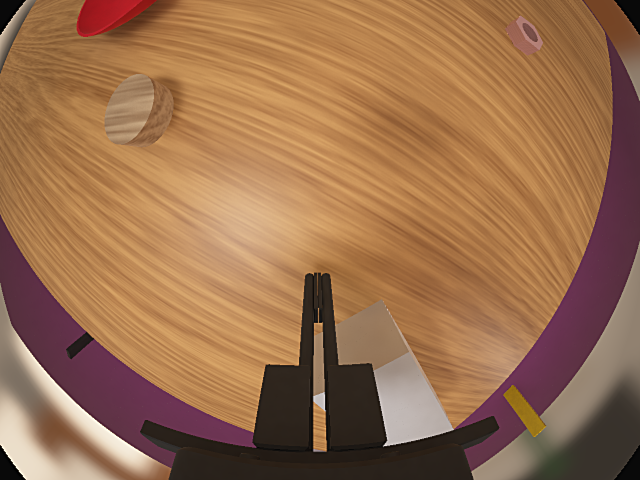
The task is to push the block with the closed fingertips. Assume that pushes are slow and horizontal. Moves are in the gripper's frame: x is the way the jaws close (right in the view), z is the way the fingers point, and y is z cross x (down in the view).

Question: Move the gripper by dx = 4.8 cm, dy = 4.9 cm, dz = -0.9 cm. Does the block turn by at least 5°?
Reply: Yes

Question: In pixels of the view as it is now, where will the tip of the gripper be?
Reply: (387, 341)
